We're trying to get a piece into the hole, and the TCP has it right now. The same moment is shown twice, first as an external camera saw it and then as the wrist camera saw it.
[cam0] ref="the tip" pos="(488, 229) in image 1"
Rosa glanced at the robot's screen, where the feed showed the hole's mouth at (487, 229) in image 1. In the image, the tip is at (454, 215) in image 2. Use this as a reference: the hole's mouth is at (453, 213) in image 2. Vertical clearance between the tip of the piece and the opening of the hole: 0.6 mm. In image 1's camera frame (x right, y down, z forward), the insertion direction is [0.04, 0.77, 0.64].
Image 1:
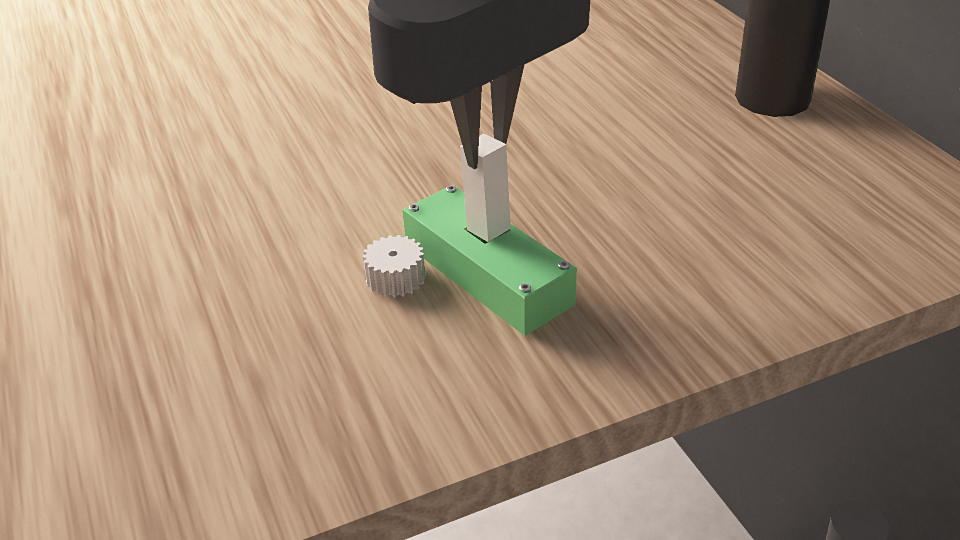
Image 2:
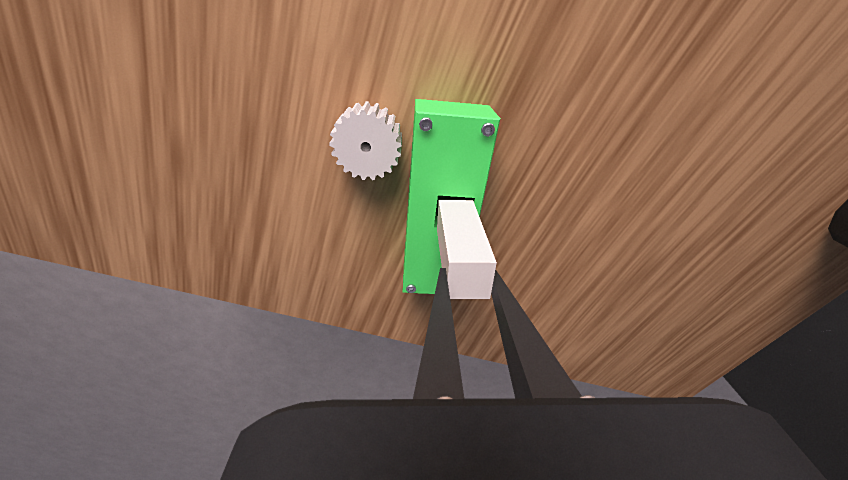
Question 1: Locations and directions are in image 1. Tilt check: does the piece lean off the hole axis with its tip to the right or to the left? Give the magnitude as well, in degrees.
Right, 1.6 degrees

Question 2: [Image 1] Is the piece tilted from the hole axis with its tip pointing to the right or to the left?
Right

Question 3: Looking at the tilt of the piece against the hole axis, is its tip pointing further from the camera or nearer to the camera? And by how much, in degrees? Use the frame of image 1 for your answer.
Nearer, 1.9 degrees

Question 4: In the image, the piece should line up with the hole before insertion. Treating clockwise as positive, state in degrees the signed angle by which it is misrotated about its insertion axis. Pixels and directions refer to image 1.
-3.3°

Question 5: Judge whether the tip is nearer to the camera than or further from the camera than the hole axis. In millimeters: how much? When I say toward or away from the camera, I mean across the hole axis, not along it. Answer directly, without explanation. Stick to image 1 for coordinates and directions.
Nearer, 0.6 mm
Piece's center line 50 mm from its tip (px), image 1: (484, 161)
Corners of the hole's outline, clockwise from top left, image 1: (463, 228), (488, 215), (510, 230), (485, 244)
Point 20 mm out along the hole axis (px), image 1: (486, 203)
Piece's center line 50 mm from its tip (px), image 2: (466, 266)
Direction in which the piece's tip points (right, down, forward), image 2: [-0.03, -0.52, 0.85]
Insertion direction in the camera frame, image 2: [-0.03, -0.56, 0.83]
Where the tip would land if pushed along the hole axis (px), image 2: (454, 214)
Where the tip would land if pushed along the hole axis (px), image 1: (488, 229)
